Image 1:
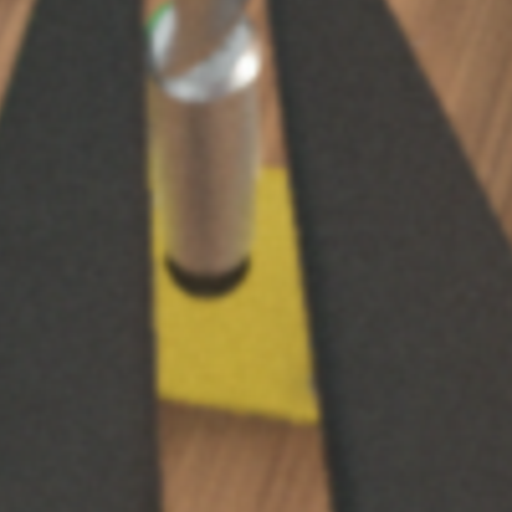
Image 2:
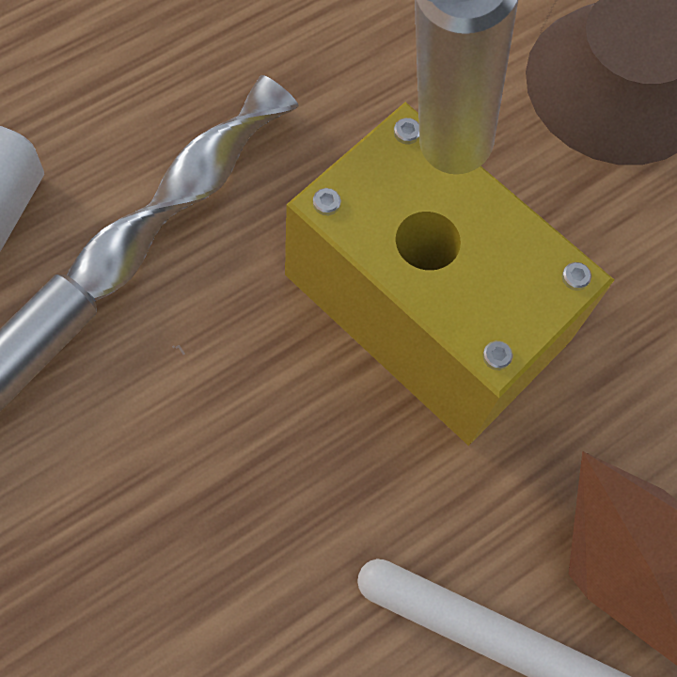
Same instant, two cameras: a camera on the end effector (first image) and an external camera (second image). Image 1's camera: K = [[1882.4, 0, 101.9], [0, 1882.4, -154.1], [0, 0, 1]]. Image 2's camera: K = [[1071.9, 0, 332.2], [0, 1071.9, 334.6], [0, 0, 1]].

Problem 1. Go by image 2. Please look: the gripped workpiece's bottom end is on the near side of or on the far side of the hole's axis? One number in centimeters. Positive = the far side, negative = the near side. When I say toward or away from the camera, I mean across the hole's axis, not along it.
0.01

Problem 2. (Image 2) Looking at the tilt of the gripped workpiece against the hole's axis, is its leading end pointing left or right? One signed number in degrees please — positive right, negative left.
4.2

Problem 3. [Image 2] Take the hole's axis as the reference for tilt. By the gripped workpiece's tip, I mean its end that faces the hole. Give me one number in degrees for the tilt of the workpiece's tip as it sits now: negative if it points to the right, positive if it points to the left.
-4.2°

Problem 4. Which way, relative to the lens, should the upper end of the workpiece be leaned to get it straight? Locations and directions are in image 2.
Away from the lens

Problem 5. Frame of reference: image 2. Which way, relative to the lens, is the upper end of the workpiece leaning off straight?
Toward the lens
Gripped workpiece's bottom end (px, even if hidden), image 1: (207, 231)
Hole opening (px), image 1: (207, 255)
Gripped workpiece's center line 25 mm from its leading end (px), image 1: (204, 153)
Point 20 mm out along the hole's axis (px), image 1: (206, 242)
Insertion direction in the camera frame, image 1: [0.06, 0.29, 0.95]
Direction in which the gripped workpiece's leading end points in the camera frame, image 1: [0.06, 0.53, 0.85]
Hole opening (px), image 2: (428, 240)
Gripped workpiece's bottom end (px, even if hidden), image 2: (456, 140)
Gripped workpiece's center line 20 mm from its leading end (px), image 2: (459, 93)
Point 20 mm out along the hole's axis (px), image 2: (443, 189)
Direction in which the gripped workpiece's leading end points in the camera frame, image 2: [0.09, 0.16, 0.98]
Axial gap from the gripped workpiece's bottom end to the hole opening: 3.57 cm
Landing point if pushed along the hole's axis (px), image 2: (427, 239)
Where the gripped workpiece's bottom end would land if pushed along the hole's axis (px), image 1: (209, 255)

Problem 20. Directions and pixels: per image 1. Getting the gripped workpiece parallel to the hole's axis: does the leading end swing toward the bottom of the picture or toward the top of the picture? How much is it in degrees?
14.6 degrees up

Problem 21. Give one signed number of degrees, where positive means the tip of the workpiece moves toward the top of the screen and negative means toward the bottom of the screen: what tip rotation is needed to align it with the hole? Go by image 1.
14.6
